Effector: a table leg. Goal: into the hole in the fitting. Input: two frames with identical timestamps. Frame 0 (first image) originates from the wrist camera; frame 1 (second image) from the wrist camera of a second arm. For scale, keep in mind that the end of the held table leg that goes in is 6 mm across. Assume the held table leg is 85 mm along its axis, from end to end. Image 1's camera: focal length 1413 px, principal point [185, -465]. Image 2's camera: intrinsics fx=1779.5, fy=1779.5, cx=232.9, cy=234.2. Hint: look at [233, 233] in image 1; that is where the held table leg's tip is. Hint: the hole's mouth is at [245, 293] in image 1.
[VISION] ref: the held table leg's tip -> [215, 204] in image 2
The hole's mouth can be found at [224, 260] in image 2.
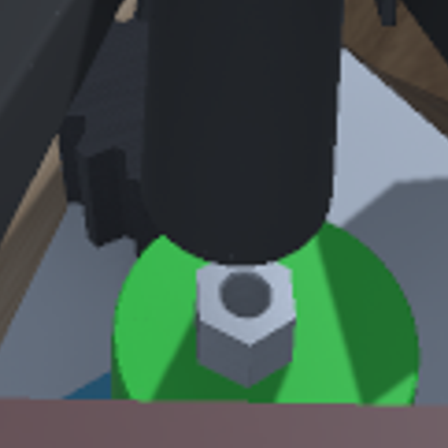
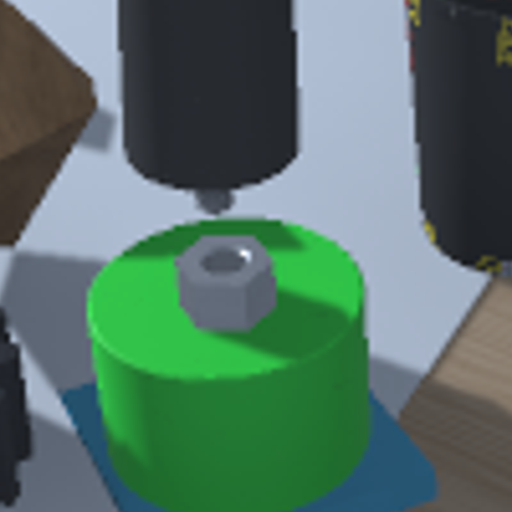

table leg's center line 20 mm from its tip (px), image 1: [239, 129]
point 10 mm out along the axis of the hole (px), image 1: [248, 243]
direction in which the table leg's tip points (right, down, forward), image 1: [-0.02, 0.90, 0.44]
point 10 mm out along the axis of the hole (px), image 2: [219, 205]
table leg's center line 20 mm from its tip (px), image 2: [209, 88]
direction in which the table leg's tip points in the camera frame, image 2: [0.03, 0.83, 0.56]
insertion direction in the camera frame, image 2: [0.07, 0.83, 0.55]
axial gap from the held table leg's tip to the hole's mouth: 11.7 mm
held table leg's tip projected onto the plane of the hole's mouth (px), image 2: [221, 267]
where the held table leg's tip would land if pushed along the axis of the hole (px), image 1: [230, 293]
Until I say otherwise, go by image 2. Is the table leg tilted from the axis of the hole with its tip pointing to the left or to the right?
left
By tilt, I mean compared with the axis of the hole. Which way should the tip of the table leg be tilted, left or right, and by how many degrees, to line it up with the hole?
Right, 2 degrees
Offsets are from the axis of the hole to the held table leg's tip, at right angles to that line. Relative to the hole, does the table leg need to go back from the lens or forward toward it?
Back from the lens, 2.1 mm.
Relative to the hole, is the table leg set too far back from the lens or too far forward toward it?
Too far forward toward the lens, 2.1 mm.
